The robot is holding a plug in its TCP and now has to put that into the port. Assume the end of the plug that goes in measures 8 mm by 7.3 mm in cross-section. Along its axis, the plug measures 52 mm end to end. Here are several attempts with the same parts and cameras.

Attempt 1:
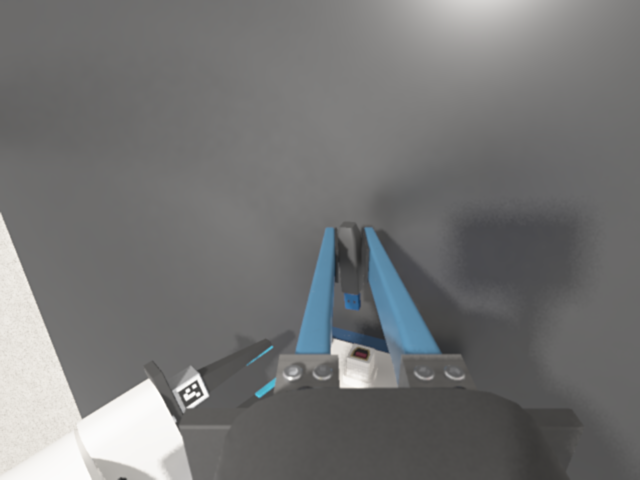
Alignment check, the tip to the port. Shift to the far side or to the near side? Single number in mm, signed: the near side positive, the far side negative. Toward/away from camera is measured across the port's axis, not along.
+6.5
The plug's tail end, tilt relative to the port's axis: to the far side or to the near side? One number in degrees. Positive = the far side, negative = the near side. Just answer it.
-2
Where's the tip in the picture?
[354, 306]
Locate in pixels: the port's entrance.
[361, 353]
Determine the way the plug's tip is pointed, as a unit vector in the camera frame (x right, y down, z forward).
[0.10, 0.89, 0.44]
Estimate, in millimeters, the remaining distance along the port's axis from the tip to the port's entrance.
28.7 mm

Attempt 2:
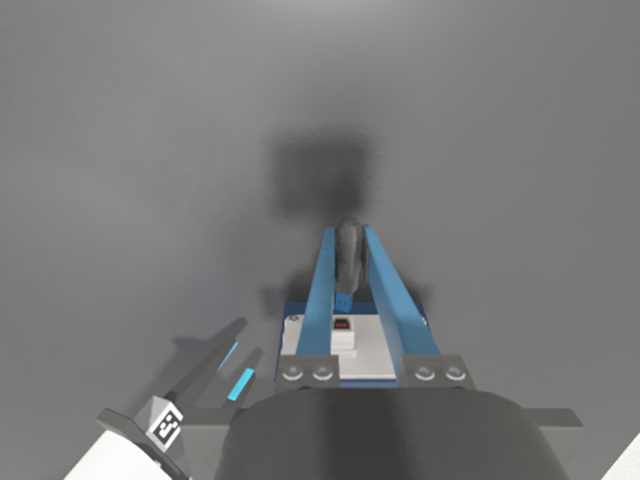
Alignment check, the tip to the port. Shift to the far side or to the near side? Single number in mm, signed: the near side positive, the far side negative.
+5.2
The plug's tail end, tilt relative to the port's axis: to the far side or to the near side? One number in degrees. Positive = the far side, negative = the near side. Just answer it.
+10
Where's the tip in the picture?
[344, 308]
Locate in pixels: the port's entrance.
[341, 324]
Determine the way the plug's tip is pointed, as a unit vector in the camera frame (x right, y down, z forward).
[-0.05, 0.92, 0.39]
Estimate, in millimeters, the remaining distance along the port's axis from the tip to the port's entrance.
7.4 mm

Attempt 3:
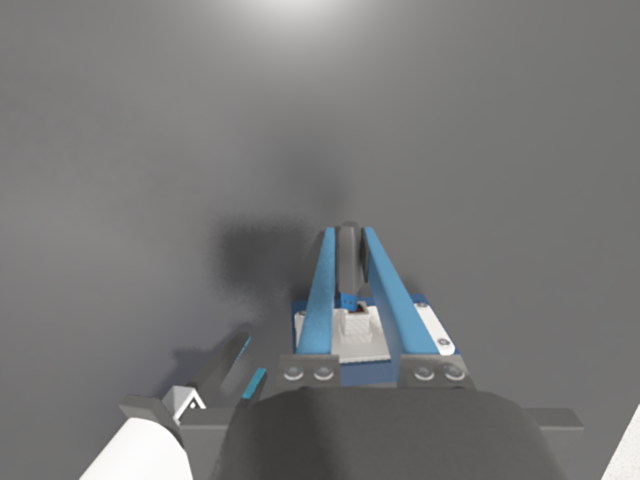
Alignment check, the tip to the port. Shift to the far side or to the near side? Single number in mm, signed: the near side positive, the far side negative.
-2.3
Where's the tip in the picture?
[350, 307]
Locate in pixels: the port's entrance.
[355, 308]
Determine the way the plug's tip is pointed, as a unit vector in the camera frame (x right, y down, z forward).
[0.04, 0.91, 0.42]
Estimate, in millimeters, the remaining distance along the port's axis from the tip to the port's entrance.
2.5 mm

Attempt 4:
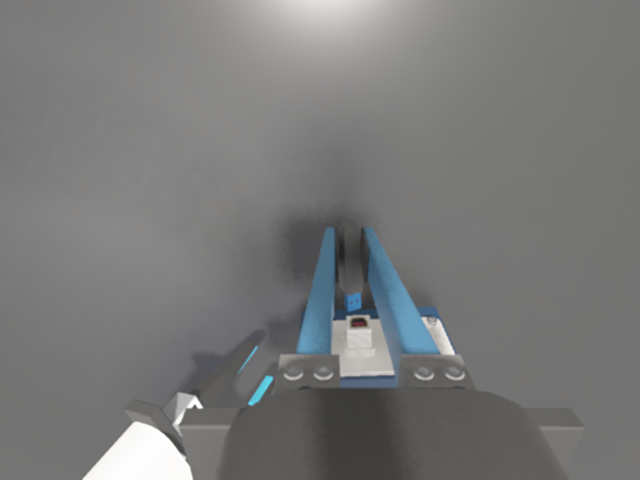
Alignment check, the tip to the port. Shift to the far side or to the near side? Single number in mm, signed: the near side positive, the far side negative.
+0.5
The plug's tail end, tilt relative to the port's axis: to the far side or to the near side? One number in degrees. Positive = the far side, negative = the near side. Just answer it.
0
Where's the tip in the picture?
[351, 306]
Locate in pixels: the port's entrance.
[358, 322]
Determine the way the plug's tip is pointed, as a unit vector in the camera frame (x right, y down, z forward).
[0.07, 0.90, 0.42]
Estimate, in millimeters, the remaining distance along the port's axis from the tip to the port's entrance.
10.7 mm

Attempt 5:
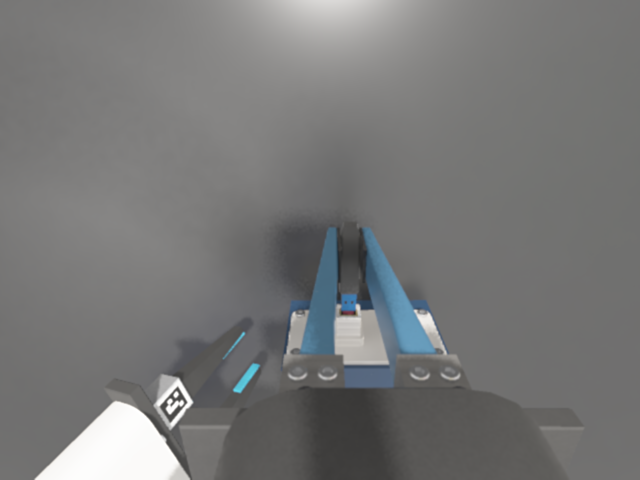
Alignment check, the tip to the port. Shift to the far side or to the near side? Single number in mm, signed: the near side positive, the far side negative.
0.0
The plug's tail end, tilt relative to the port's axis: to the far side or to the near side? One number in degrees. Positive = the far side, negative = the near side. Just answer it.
0
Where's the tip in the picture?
[348, 307]
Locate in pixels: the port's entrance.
[348, 311]
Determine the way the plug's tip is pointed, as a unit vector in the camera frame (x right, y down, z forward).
[0.01, 0.91, 0.42]
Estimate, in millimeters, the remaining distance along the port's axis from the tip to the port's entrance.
2.8 mm

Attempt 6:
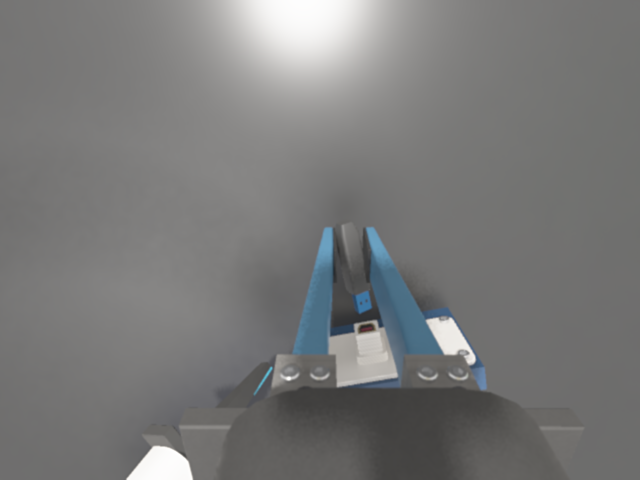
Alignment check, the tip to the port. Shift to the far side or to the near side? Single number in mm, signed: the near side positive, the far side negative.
-4.5
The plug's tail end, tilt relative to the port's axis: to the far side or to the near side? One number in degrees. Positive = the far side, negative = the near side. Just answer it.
0
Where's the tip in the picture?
[362, 308]
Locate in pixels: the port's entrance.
[366, 327]
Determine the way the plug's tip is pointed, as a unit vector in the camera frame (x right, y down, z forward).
[0.22, 0.93, 0.30]
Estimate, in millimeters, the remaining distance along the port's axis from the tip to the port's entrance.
15.4 mm
